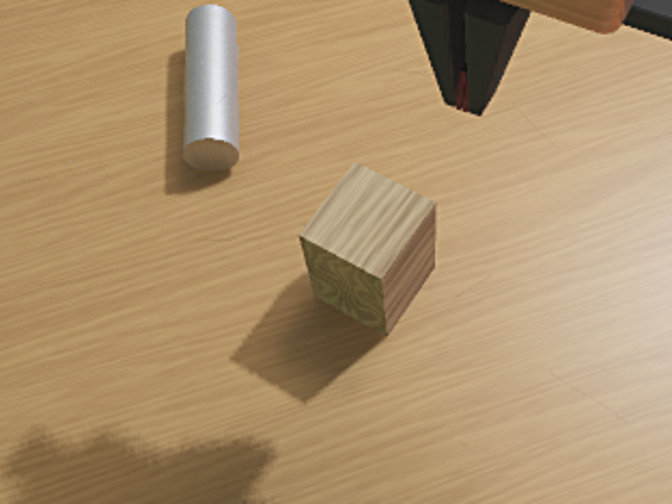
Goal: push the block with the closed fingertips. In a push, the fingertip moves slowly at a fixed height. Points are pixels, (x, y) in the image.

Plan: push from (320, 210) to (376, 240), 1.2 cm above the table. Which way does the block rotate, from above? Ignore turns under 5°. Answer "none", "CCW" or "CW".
CW
